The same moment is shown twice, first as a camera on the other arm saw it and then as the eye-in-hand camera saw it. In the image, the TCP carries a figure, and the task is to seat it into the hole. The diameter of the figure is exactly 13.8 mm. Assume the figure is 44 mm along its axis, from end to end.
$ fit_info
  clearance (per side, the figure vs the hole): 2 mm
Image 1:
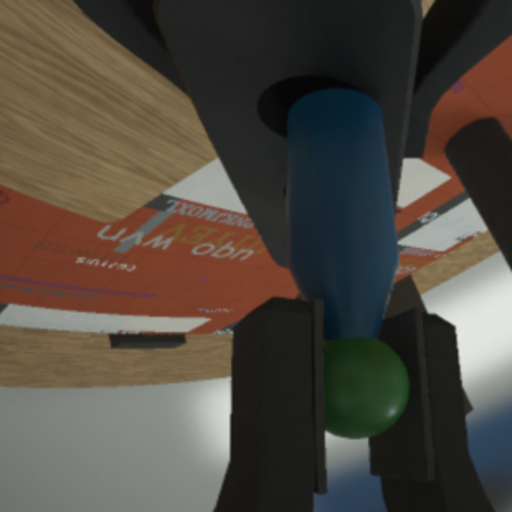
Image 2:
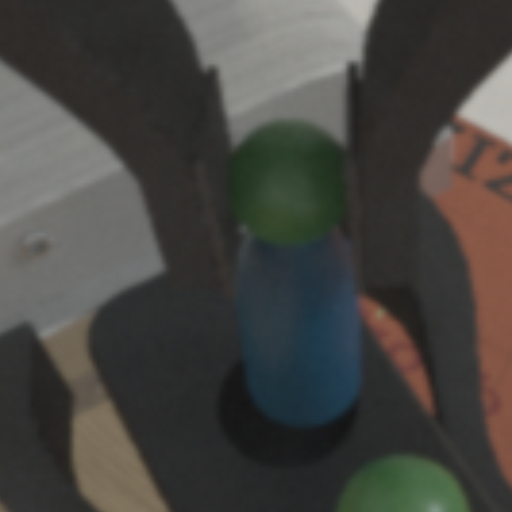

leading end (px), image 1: (334, 116)
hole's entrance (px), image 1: (314, 113)
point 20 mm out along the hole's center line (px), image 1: (306, 238)
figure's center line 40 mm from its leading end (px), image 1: (355, 405)
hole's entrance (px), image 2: (287, 402)
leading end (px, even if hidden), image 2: (304, 378)
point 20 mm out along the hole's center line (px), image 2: (267, 324)
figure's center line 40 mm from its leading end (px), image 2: (288, 166)
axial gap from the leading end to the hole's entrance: 1.4 mm
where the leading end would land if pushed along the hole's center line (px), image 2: (305, 383)
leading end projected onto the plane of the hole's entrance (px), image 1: (335, 108)
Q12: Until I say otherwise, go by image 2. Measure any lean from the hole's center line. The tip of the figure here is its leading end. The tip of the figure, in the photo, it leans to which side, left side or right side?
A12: left
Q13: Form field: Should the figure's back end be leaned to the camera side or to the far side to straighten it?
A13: The back end should be leaned 2.6° to the camera side.
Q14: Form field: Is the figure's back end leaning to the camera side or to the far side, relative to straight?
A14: The back end leans 2.6° to the far side.
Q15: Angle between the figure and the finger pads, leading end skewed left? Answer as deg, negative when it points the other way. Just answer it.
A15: 2.5
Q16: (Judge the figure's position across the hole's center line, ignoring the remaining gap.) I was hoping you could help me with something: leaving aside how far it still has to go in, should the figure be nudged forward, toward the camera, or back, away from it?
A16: forward
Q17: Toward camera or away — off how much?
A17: 2.0 mm away from the camera.
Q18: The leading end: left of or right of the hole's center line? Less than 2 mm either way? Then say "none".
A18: right
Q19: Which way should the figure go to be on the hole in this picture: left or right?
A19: left
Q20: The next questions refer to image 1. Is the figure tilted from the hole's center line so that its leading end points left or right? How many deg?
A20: left, 4.4 degrees
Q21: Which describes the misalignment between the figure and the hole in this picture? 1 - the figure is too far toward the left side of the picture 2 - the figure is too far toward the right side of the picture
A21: 2
